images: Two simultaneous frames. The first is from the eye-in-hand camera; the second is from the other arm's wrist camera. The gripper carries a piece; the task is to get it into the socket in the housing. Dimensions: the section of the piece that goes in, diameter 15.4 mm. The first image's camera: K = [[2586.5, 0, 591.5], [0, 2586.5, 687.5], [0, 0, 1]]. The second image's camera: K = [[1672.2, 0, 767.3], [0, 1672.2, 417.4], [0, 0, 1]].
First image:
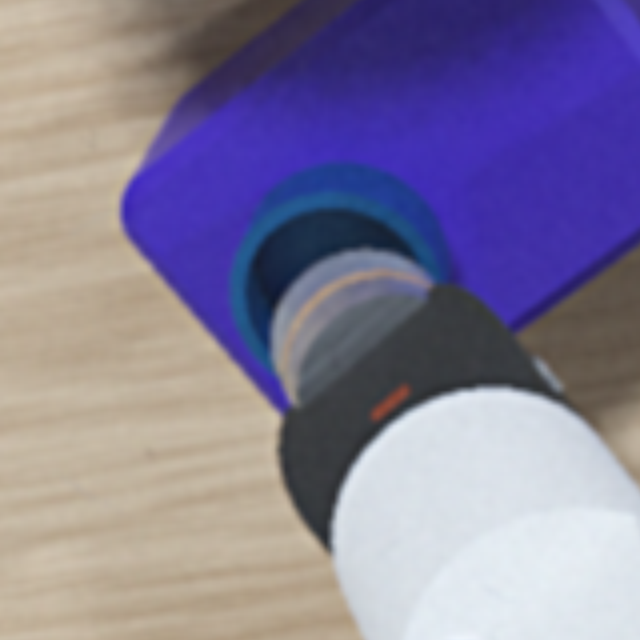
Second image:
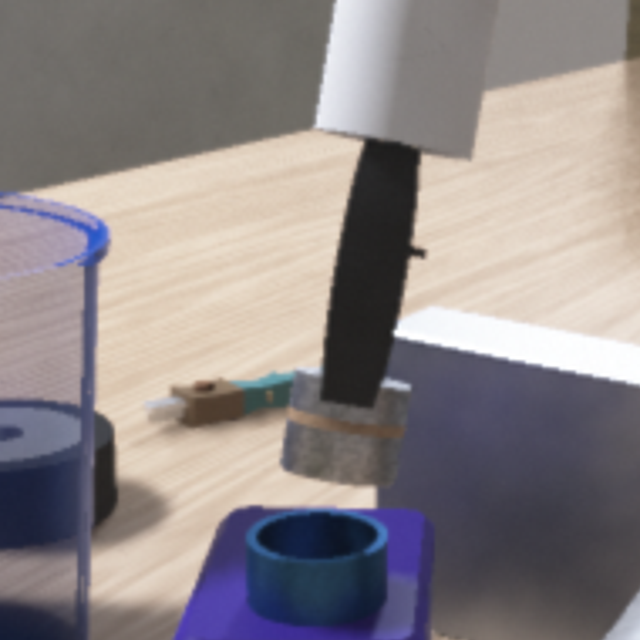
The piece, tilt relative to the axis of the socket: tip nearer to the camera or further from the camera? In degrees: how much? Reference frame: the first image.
6° further

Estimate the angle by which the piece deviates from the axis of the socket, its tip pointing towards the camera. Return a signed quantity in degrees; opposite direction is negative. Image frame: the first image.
-6

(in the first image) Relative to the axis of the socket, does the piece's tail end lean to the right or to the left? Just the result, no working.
Right

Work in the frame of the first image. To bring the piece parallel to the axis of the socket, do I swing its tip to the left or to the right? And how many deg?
14° right

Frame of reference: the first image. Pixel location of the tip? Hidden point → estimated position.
[361, 338]

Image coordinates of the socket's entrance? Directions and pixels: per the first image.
[336, 297]

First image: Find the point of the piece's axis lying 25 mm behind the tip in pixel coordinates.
[422, 436]

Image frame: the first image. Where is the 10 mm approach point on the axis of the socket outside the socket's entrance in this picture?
[325, 336]

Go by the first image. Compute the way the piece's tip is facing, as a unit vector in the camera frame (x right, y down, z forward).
[-0.26, -0.42, 0.87]

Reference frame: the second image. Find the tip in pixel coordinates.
[337, 475]

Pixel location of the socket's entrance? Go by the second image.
[317, 535]

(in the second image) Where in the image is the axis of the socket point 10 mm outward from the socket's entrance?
[317, 466]

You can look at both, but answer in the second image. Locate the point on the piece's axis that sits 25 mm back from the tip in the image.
[368, 293]

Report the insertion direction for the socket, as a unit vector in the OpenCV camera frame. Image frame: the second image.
[-0.09, 0.94, 0.32]

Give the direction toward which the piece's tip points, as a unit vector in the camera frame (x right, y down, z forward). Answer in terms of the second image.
[-0.19, 0.98, 0.07]

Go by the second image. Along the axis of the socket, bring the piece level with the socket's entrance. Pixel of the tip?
[337, 530]

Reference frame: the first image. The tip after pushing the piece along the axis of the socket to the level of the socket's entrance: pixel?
[369, 306]

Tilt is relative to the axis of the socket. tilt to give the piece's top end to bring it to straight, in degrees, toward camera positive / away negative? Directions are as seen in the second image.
+13°

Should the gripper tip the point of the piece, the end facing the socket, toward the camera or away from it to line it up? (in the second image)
Away from it
